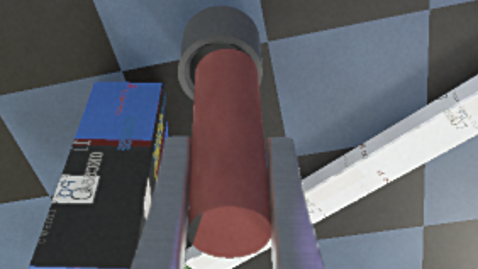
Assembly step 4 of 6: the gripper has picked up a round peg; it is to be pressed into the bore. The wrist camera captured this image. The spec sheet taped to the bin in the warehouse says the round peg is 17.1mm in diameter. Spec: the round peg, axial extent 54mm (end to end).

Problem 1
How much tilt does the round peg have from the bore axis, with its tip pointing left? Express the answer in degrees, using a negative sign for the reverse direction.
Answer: 1
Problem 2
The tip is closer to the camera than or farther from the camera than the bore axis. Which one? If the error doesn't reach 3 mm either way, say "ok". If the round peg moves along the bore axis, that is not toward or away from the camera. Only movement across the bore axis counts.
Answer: ok
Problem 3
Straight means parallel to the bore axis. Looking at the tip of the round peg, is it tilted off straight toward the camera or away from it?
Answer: Toward
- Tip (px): (226, 75)
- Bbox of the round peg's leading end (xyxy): [195, 48, 257, 100]
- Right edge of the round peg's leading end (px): (257, 76)
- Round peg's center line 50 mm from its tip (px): (229, 218)
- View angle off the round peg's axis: 36°
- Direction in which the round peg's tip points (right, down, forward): [0.01, -0.72, 0.70]
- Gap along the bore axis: 4.0 mm
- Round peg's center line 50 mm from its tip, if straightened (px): (224, 206)
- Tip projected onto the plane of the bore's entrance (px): (226, 68)
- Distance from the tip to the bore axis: 2.7 mm
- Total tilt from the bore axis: 4°
